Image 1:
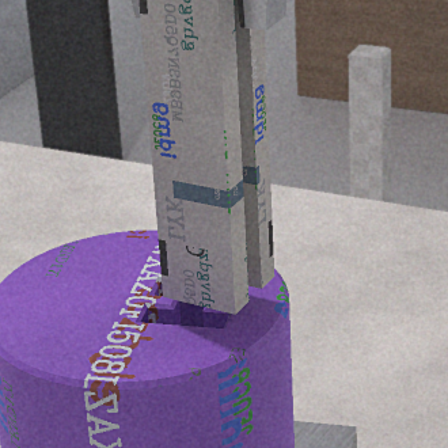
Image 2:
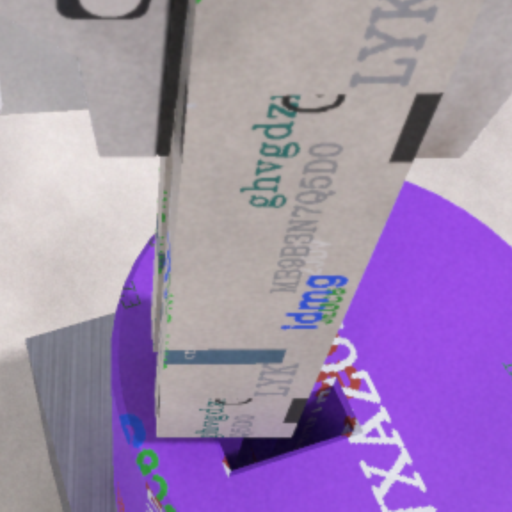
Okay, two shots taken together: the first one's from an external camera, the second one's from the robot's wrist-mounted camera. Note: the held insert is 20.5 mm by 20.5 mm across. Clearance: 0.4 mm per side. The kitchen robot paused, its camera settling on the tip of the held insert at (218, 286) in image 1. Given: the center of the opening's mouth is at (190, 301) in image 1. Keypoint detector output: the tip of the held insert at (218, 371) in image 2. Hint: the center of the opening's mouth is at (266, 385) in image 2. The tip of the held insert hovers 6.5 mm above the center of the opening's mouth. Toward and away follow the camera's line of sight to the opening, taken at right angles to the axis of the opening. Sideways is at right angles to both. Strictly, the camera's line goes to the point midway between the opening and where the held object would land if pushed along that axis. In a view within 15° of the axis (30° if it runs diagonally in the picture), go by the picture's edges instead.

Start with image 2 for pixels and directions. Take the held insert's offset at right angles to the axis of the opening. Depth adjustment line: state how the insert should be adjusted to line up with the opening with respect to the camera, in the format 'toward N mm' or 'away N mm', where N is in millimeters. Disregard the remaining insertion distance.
away 3 mm
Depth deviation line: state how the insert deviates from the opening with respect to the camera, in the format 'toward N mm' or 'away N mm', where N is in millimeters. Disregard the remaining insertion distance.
toward 3 mm
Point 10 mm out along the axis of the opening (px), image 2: (274, 362)
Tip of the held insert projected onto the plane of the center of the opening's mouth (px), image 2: (214, 386)
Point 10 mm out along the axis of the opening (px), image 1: (188, 268)
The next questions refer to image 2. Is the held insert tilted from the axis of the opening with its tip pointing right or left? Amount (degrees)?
0.0°
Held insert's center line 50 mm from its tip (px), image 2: (252, 209)
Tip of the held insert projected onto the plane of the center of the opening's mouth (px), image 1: (220, 308)
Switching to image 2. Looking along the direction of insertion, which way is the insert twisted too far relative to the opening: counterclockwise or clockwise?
clockwise
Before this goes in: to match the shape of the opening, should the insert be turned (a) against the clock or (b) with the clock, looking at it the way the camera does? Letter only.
a
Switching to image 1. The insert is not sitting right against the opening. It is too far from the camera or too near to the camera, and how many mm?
Too near to the camera, by 4 mm.
